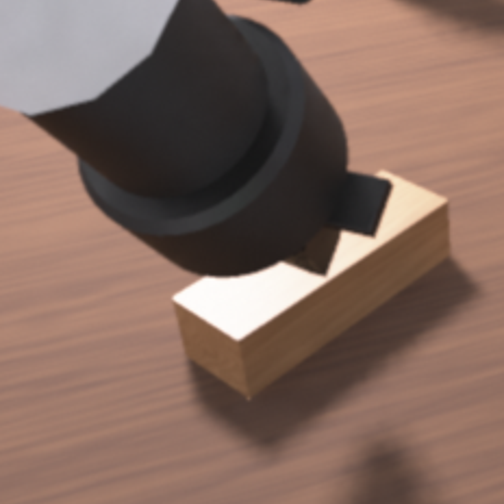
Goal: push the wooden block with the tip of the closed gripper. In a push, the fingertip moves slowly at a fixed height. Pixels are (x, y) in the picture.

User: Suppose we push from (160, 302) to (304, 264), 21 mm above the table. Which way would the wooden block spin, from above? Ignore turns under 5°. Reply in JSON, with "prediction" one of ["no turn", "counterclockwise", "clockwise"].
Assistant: {"prediction": "counterclockwise"}
